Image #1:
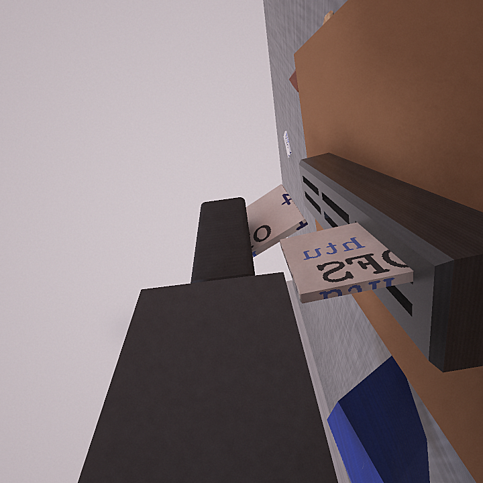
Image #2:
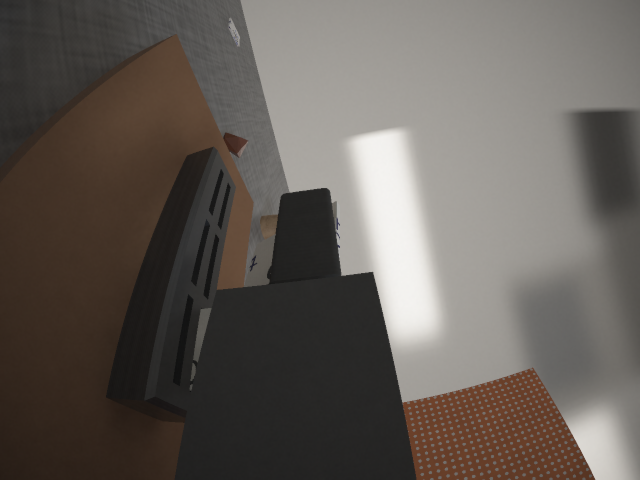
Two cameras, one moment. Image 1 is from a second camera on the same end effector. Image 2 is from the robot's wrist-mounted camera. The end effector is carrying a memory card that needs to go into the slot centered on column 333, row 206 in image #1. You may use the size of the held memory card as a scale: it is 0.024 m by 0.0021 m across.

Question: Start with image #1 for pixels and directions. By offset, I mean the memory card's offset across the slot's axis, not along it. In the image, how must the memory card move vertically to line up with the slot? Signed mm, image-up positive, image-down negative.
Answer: -4 mm
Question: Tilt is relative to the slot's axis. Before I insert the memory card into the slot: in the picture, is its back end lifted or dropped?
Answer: Dropped
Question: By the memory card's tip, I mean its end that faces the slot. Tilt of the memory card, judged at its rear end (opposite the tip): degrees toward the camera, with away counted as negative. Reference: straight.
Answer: -7°
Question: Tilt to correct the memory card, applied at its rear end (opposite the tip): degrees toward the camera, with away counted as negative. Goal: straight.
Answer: 7°
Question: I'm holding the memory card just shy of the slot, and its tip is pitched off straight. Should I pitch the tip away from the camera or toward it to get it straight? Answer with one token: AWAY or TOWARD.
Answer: AWAY
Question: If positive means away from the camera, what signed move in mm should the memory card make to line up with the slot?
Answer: +3 mm
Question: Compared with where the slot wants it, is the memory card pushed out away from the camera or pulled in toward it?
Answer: Pulled in
